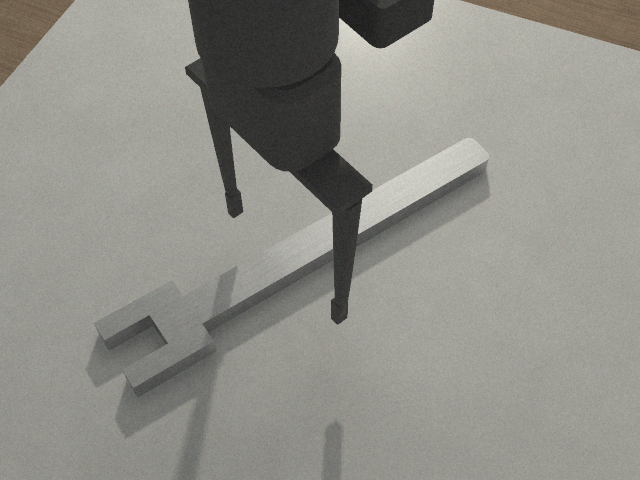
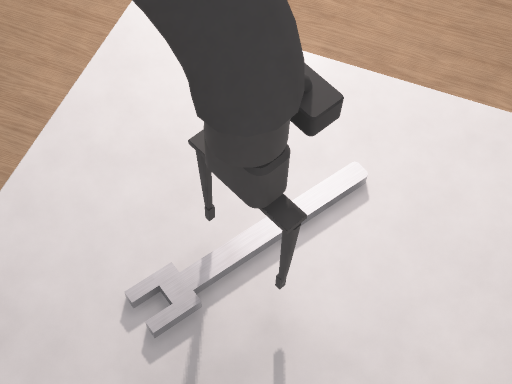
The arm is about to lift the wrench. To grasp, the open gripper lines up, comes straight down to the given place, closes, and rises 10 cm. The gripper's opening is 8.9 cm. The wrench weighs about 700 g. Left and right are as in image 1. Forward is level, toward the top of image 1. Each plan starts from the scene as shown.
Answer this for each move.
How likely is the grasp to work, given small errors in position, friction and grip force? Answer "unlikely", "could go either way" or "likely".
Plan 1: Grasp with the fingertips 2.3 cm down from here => likely
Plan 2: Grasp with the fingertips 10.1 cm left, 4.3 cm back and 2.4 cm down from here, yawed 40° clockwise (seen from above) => unlikely
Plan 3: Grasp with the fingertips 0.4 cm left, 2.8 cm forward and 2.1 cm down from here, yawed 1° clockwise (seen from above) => likely
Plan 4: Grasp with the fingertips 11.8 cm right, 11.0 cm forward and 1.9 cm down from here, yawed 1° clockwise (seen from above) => unlikely
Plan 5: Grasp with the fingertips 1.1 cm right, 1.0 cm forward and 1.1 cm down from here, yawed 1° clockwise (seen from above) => unlikely
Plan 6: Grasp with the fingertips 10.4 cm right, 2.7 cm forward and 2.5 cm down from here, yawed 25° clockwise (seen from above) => unlikely
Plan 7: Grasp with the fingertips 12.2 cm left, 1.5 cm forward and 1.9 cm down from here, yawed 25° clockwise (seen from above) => unlikely
